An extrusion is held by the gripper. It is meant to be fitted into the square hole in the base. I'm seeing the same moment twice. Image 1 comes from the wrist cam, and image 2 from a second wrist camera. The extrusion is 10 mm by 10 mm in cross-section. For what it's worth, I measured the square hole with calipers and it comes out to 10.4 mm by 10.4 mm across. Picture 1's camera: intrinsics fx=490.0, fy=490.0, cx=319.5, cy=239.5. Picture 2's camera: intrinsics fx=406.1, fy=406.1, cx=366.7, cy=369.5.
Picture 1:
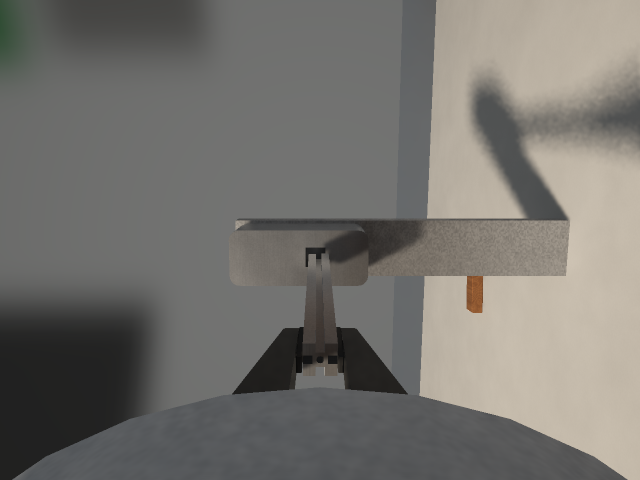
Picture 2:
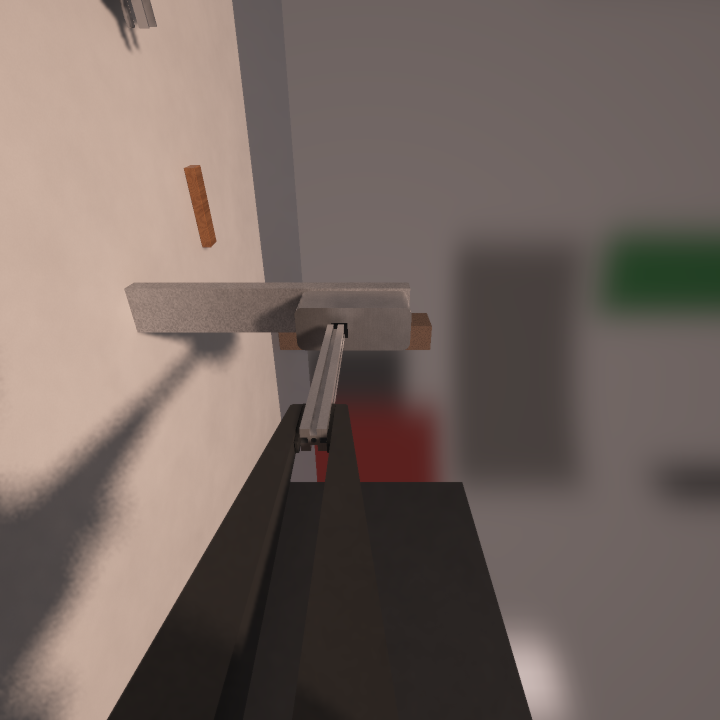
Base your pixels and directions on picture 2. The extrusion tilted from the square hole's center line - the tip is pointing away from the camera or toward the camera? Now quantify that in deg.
away, 3°

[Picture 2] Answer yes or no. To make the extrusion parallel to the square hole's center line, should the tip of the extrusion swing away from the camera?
no

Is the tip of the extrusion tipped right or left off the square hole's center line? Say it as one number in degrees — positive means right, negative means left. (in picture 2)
1

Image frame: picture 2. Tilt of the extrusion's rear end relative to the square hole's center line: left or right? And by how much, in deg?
left, 1°

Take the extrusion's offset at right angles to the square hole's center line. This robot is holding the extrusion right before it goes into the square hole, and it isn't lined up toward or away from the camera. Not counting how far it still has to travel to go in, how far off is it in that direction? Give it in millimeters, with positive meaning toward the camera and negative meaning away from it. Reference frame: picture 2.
+1.6 mm
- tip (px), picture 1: [318, 263]
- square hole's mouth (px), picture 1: [315, 257]
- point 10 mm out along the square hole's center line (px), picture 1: [315, 260]
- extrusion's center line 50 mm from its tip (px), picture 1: [319, 294]
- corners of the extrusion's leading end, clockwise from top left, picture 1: [308, 253], [328, 253], [328, 272], [308, 272]
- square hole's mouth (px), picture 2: [339, 330]
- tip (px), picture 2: [336, 332]
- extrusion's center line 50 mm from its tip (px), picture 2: [328, 368]
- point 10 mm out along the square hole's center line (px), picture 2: [338, 337]
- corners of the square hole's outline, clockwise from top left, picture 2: [330, 322], [347, 322], [347, 338], [331, 338]
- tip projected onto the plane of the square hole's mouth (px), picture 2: [336, 327]
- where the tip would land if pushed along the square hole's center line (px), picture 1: [318, 260]

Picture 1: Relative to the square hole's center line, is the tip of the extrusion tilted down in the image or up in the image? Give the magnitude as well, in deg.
up, 3°
